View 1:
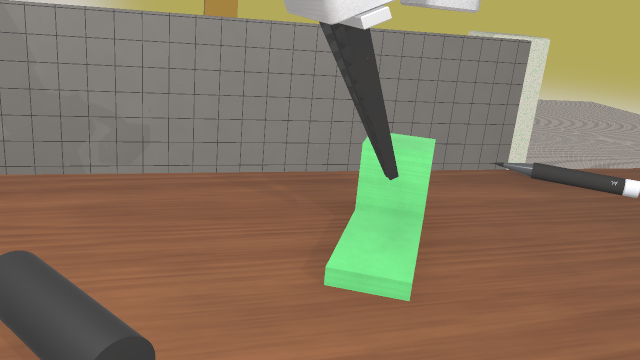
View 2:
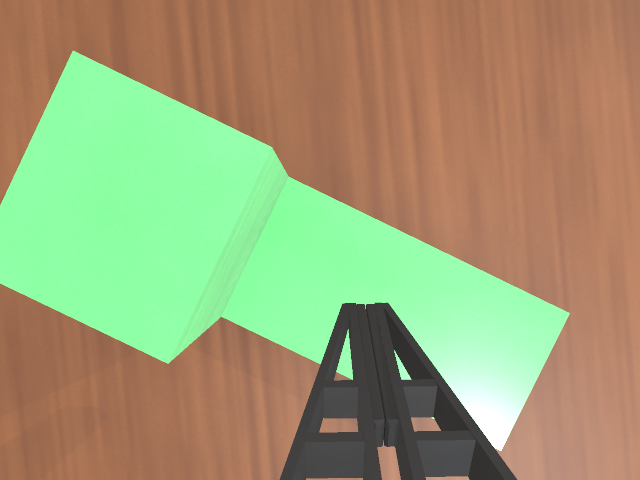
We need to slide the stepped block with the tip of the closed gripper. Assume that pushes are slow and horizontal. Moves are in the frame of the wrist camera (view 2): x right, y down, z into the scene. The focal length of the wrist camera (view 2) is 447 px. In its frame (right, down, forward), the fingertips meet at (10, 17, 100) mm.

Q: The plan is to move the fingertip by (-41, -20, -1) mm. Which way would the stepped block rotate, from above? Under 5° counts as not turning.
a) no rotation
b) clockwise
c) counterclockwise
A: a

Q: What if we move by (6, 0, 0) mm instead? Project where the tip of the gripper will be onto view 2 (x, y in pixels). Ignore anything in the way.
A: (390, 313)

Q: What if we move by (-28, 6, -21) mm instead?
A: (221, 367)

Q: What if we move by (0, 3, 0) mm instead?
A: (364, 326)
